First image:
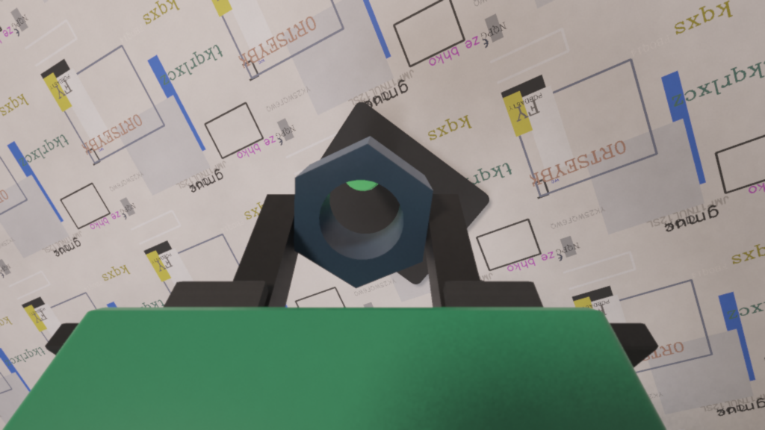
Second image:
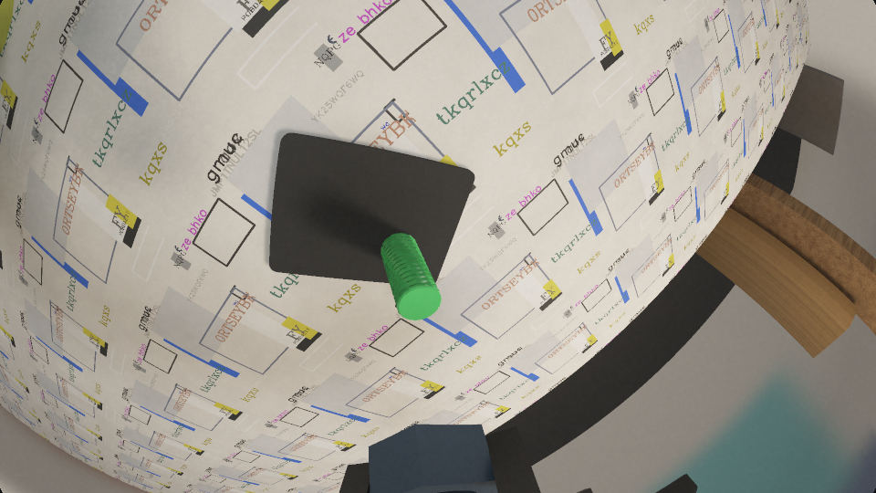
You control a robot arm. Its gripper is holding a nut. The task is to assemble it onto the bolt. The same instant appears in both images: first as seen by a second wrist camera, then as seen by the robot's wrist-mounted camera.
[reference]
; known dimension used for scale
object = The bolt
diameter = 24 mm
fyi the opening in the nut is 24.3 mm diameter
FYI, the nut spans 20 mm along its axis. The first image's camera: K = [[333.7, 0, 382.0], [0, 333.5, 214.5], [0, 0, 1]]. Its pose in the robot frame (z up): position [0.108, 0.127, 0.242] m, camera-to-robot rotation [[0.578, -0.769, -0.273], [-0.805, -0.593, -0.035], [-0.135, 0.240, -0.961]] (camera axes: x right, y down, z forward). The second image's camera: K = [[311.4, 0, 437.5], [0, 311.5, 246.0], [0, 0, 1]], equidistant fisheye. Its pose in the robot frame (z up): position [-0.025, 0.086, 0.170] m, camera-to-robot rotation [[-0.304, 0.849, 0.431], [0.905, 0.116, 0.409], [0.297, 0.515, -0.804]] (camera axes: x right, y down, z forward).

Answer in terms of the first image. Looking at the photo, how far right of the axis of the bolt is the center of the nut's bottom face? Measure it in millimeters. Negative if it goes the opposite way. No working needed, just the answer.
15.5
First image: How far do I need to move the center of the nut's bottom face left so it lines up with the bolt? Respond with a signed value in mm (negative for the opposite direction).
15.5
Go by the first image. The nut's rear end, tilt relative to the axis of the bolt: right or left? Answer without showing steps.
Right
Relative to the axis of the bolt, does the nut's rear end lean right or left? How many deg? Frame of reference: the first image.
8 degrees right
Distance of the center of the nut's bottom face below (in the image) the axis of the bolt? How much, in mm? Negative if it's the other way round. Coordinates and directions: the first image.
2.3
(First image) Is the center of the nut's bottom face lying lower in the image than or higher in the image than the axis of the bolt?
Lower
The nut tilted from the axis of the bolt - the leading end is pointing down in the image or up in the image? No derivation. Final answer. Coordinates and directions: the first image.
Up
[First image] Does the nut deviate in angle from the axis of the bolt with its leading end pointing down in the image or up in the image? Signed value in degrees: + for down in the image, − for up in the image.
-5
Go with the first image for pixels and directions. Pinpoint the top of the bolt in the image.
(361, 170)
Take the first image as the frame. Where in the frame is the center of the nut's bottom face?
(364, 201)
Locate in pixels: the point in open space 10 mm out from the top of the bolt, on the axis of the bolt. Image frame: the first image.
(357, 172)
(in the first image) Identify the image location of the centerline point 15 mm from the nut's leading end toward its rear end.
(362, 215)
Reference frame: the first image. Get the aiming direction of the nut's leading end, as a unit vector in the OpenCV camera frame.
[0.00, -0.32, 0.95]
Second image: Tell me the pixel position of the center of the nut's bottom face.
(431, 448)
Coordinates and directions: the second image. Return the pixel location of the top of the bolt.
(420, 304)
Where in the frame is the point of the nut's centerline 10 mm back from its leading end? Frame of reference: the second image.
(435, 473)
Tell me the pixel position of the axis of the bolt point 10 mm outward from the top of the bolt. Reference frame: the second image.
(425, 318)
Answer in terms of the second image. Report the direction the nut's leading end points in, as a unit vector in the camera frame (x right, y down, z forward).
[-0.15, -0.50, 0.86]
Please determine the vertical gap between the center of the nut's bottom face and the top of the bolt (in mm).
72.2
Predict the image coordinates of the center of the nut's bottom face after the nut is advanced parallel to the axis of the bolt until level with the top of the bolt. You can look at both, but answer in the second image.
(390, 314)
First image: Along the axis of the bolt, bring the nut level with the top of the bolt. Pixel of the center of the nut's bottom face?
(389, 175)
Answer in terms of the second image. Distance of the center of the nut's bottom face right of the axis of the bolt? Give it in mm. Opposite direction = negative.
-15.7
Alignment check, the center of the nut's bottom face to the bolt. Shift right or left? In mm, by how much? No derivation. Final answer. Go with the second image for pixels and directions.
15.7 mm right
